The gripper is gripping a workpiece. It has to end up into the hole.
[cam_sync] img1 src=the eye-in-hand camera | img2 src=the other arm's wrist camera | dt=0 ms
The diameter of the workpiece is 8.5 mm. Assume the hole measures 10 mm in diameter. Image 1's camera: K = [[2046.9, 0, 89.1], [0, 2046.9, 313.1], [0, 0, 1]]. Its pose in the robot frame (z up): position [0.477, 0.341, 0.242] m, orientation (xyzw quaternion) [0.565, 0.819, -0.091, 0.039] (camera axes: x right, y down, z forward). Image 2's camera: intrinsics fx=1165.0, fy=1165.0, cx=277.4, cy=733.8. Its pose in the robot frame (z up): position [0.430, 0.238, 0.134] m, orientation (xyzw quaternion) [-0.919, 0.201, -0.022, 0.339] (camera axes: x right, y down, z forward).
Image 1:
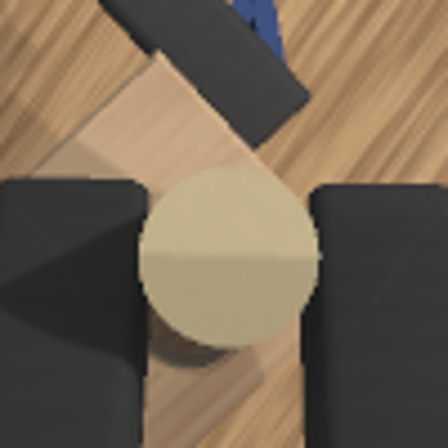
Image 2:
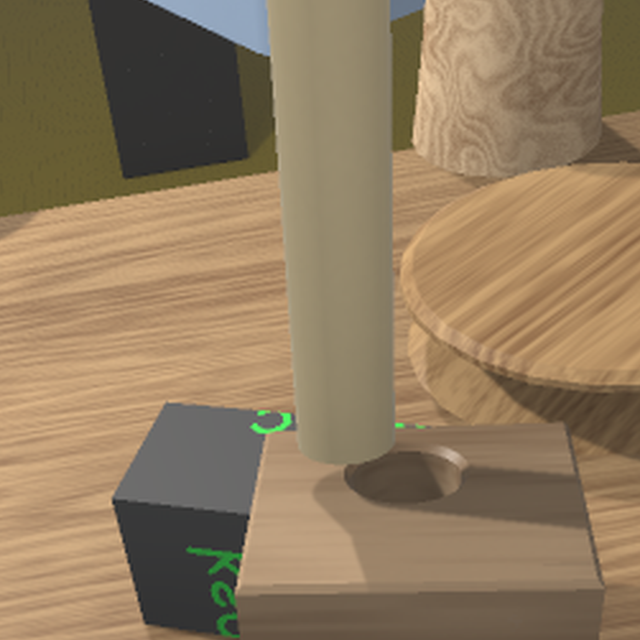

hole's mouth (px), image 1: [185, 312]
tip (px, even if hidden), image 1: [222, 262]
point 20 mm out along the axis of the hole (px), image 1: [182, 317]
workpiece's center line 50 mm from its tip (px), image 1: [225, 259]
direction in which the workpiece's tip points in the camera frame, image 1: [0.06, -0.02, 1.00]
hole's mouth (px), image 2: [406, 471]
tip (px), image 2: [346, 441]
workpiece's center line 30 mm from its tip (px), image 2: [330, 54]
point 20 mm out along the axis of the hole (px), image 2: [405, 243]
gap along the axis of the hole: 4 mm
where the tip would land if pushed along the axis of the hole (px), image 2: [347, 478]
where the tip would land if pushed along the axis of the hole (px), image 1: [222, 262]
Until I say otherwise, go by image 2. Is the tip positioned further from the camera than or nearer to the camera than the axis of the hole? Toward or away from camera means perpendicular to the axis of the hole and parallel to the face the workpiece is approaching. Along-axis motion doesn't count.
nearer
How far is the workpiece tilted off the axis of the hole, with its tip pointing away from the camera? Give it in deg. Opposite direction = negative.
0
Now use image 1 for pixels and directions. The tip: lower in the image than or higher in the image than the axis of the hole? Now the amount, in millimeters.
higher, 4 mm
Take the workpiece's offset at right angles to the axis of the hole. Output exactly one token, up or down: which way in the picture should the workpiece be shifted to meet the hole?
down
